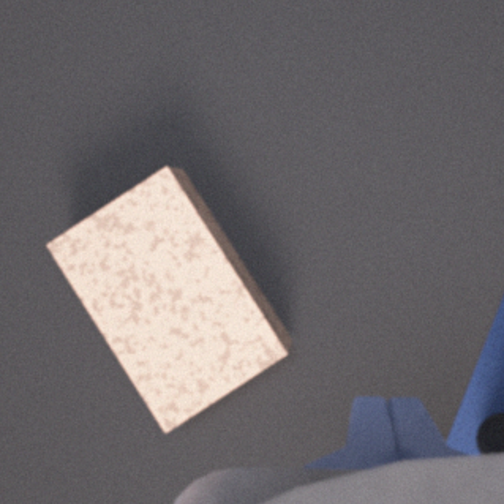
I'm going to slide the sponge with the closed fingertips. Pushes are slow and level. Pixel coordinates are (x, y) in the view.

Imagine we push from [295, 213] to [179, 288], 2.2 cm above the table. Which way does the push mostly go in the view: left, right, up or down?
left

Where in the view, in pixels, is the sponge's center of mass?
[174, 294]

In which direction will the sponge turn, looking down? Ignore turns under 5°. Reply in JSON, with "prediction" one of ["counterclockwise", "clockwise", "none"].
{"prediction": "none"}
